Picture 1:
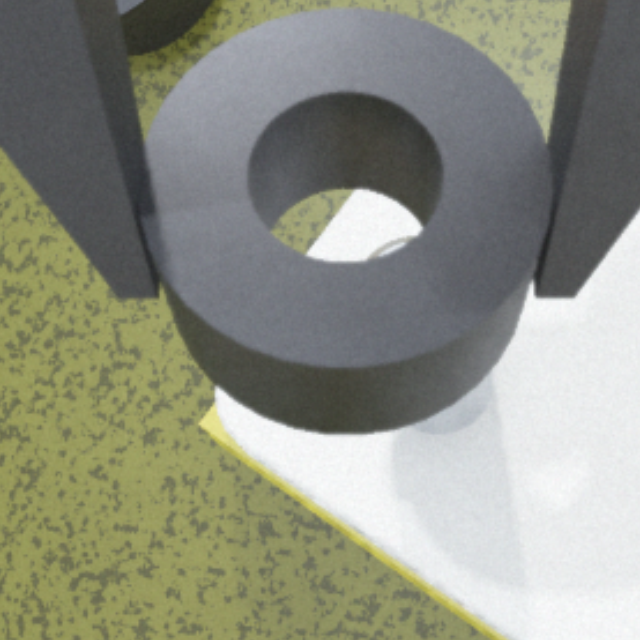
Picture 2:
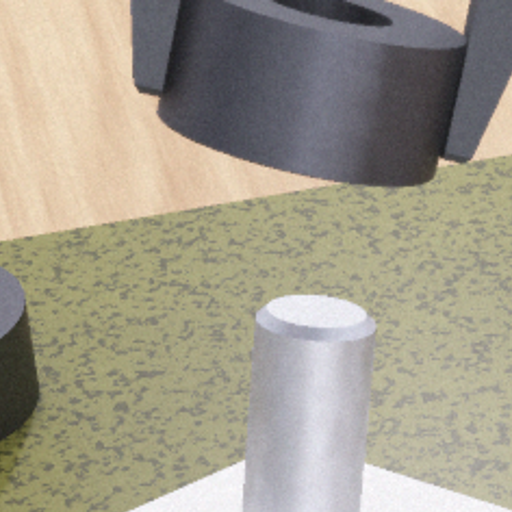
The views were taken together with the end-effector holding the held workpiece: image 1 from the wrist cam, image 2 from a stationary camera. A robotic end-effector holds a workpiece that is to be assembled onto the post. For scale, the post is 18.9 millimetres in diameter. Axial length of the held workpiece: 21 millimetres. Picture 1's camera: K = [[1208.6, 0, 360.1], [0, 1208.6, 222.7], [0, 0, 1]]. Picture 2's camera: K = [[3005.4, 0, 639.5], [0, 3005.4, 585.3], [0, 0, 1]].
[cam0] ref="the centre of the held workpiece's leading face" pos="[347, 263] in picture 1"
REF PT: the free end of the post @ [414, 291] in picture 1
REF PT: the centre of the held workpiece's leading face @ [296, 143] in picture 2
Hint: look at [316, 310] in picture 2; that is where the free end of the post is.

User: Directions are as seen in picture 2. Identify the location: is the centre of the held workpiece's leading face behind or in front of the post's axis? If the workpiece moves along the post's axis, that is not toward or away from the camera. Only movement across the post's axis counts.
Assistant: in front
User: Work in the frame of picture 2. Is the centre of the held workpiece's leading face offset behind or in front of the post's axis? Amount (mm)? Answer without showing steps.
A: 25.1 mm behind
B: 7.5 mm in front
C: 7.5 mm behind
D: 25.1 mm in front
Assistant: B
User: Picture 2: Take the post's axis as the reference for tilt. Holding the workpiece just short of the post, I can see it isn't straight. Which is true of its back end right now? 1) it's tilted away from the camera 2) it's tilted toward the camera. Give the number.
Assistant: 1
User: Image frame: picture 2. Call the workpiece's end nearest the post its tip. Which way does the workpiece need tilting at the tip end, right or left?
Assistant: Right
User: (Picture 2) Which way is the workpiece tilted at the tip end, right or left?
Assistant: Left
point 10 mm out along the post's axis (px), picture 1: [407, 264]
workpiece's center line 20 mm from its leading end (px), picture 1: [345, 177]
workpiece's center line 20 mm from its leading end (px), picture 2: [324, 13]
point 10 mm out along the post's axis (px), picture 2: [321, 249]
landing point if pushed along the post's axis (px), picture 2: [283, 323]
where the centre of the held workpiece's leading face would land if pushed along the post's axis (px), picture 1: [377, 341]
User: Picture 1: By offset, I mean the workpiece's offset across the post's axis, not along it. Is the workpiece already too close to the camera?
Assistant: Yes
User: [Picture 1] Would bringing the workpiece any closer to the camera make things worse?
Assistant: Yes
